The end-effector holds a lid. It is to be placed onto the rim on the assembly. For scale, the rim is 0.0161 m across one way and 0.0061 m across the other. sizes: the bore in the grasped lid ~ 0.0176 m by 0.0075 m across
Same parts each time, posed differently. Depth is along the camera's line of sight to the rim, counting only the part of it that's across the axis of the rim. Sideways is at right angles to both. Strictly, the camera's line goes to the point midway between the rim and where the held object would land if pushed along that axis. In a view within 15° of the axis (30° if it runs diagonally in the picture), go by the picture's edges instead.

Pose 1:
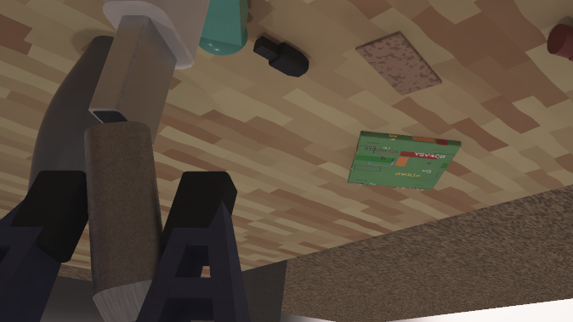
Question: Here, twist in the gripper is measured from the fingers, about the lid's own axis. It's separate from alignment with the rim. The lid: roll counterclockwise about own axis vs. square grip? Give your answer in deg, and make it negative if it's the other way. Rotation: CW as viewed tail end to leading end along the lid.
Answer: -21
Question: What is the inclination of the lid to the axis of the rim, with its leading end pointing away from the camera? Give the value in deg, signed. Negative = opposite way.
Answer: 11
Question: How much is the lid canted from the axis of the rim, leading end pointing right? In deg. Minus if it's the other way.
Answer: -16
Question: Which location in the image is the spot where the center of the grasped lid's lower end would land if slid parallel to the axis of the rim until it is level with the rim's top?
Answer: (127, 133)

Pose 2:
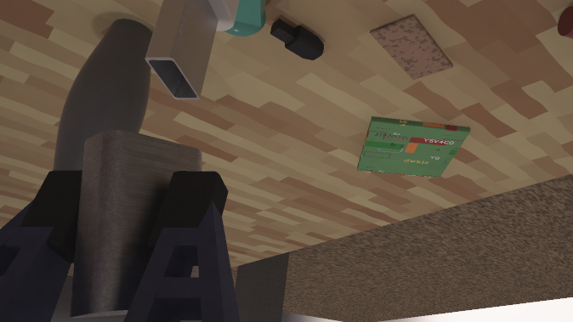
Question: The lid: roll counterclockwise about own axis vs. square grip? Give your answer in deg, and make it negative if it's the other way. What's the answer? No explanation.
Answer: 29
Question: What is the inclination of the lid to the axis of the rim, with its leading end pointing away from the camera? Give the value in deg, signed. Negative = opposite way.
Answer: -4
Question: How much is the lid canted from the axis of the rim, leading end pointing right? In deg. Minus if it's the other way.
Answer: -11
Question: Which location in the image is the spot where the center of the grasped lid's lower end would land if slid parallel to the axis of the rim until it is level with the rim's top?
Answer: (165, 80)
